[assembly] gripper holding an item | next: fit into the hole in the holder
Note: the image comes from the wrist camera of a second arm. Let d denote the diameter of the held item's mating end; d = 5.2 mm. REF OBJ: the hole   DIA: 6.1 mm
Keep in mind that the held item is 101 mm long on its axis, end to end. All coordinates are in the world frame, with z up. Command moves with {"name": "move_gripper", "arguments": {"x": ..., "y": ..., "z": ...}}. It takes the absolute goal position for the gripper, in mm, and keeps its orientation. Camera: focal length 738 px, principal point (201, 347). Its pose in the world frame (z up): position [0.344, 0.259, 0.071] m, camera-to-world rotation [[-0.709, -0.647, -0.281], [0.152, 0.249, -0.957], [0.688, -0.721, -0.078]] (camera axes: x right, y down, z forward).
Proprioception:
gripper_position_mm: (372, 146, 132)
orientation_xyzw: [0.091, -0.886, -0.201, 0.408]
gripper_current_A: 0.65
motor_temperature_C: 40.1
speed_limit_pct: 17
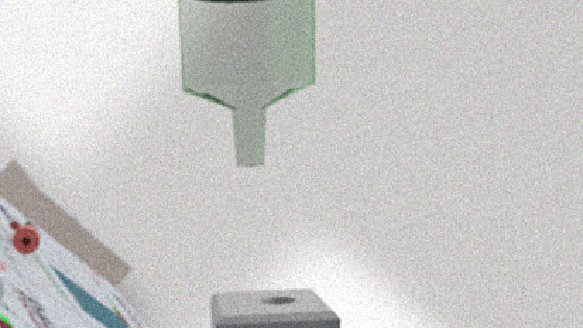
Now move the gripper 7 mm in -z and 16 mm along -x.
{"name": "move_gripper", "arguments": {"x": 356, "y": 146, "z": 125}}
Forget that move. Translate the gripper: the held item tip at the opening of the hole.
{"name": "move_gripper", "arguments": {"x": 354, "y": 145, "z": 120}}
